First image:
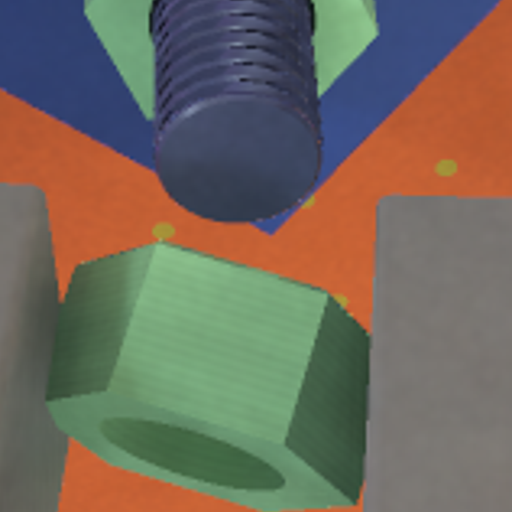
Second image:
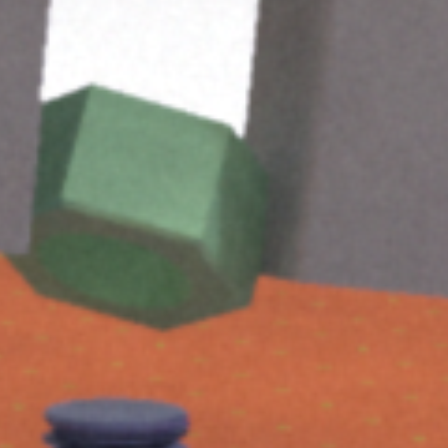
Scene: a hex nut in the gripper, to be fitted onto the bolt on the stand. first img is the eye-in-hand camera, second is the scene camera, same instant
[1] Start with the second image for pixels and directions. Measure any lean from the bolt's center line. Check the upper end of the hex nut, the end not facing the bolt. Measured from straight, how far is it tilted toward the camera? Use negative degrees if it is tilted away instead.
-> -31°

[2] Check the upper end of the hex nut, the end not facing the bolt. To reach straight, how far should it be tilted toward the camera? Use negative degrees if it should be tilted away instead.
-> 31°

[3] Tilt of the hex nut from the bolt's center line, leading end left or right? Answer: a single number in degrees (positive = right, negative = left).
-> -14

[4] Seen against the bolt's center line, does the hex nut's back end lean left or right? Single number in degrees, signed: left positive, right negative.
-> -14

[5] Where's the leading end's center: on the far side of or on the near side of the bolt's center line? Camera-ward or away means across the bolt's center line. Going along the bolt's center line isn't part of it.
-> far side

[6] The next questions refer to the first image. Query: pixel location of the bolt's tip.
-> (239, 163)

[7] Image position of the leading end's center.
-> (237, 308)

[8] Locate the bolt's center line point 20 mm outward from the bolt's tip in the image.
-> (254, 498)

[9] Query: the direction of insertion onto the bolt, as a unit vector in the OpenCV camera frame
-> [-0.08, -0.59, 0.80]

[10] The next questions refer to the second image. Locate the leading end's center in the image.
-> (114, 271)

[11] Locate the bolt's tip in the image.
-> (116, 410)

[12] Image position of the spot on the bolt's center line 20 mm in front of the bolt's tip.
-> (121, 12)

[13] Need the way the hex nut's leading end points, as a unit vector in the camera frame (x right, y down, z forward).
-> [-0.25, 0.95, -0.17]

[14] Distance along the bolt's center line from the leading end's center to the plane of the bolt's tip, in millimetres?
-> 6.8 mm

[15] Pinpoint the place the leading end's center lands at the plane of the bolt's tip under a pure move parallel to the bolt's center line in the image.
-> (112, 401)

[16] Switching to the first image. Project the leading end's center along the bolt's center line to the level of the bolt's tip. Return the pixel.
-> (233, 206)
